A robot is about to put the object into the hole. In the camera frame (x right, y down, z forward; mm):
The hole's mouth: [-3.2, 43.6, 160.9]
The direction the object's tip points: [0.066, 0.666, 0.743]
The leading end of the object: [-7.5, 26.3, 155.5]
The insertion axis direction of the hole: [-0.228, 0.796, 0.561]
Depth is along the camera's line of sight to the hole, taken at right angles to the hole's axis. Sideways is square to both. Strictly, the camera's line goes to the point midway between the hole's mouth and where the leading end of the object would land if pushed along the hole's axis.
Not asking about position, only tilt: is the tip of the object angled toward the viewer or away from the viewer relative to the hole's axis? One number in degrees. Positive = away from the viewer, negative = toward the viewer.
16.5

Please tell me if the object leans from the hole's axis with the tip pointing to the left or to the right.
Right

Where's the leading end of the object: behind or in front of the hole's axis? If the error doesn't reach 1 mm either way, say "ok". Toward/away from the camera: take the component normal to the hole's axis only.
Behind

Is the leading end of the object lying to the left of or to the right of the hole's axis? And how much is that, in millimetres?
Left, 9.1 mm
